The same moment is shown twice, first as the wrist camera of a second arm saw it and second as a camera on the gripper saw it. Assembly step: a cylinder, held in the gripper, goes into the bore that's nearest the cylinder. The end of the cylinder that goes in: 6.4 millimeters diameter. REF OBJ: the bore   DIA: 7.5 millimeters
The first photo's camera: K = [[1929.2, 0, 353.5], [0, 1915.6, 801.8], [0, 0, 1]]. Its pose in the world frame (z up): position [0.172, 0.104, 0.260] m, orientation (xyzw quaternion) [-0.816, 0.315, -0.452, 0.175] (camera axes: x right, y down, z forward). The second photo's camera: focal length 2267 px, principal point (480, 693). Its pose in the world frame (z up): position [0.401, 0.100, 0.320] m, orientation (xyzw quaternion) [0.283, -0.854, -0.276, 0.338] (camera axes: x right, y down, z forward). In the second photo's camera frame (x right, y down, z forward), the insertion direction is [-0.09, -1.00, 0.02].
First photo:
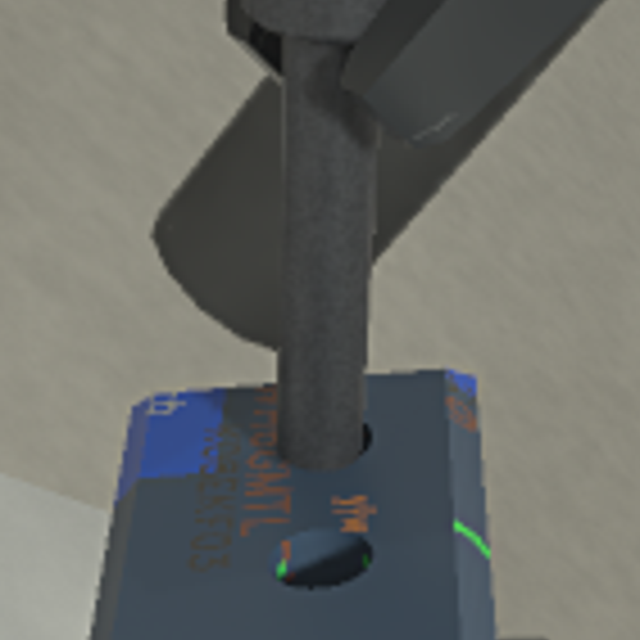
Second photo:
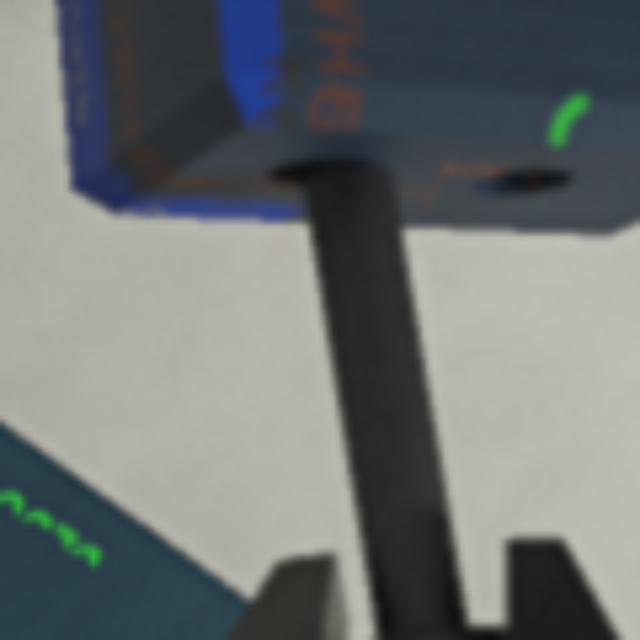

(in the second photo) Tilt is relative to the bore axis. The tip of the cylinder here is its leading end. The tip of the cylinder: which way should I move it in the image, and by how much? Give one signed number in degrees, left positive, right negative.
-4°

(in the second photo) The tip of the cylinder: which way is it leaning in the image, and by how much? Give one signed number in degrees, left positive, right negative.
4°

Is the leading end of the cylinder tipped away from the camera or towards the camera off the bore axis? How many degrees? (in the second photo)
7 degrees away

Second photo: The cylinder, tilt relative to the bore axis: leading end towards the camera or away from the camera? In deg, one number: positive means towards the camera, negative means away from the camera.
-7

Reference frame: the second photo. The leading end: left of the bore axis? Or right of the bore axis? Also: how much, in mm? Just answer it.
1.7 mm right
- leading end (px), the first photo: (319, 448)
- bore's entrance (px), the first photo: (324, 441)
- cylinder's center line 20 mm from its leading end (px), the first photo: (327, 194)
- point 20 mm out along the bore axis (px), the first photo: (291, 190)
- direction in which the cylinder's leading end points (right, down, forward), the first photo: [-0.04, 0.74, 0.67]
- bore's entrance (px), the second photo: (322, 171)
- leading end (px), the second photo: (348, 183)
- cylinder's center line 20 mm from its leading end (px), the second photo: (395, 464)
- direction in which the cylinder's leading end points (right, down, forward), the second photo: [-0.17, -0.98, 0.14]
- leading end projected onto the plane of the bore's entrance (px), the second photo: (347, 174)
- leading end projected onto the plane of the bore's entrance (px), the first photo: (320, 455)

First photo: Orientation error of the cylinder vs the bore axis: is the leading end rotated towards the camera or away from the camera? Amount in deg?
1 degree away
